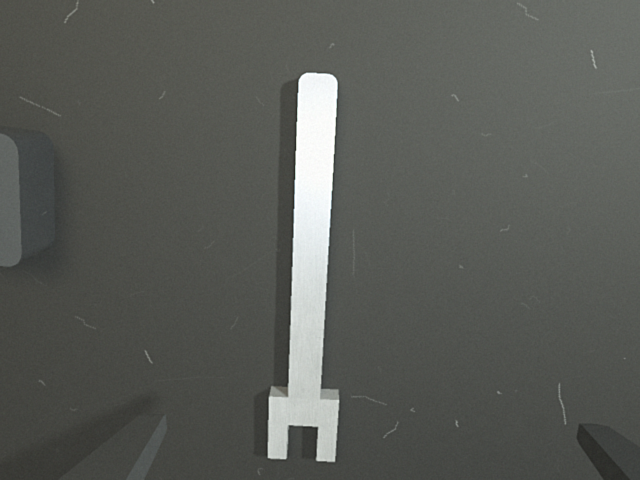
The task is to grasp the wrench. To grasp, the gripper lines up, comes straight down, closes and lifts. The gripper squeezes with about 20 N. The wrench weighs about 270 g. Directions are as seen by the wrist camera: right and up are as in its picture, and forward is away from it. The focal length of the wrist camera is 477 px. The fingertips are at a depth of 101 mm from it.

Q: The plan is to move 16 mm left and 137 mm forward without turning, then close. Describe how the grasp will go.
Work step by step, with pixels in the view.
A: Open fingertips: (222, 316) and (396, 320)
Their height above the table: 5 mm
Way in: clear.
The fingers overlap it by 4 mm from their tips.
Width at the pads: 15 mm
Once gripped, the pads press on it head-on.
Weight: about 270 g
Center of mass: (308, 302), 9 mm horizontally from the middle of where it's gripped
The pads can hold that.
Answer: It's held firmly, and lifts cleanly.

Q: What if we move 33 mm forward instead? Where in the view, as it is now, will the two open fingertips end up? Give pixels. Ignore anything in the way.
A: (204, 376) and (513, 383)

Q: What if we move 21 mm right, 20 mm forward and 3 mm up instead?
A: (274, 378) and (619, 385)
